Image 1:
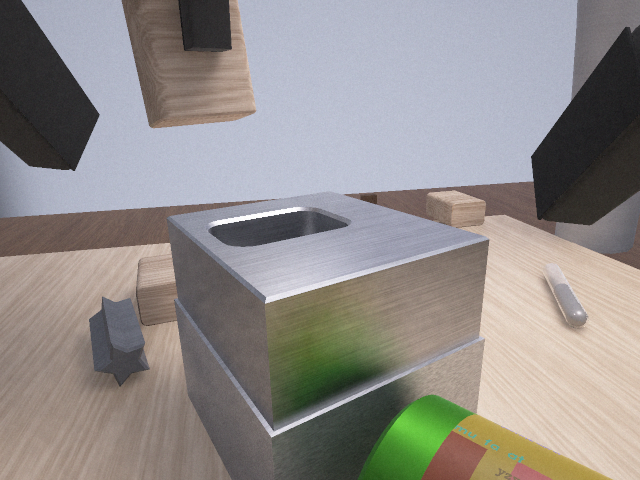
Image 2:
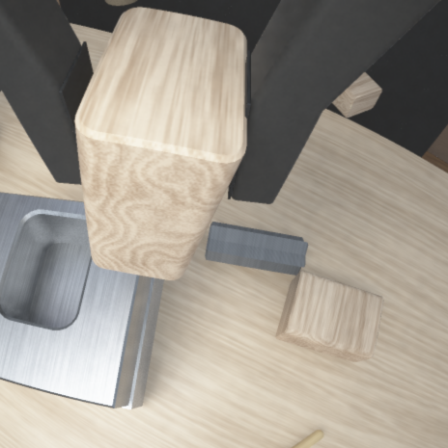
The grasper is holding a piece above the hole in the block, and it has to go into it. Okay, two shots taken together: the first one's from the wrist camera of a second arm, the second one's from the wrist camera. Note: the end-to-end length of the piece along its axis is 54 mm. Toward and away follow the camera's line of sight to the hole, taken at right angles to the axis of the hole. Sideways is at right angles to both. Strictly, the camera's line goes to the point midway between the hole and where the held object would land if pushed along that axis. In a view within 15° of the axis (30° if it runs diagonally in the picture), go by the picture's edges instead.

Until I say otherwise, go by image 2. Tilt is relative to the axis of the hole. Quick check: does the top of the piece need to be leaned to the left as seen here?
Yes.

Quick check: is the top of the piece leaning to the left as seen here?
No.

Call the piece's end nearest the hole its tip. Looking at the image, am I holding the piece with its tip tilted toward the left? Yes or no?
Yes

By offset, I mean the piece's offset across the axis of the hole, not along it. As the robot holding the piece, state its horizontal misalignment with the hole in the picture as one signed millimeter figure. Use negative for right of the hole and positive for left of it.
-38.1 mm

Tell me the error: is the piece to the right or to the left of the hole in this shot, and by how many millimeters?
To the right, 38.1 millimeters

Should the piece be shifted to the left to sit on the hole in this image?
Yes
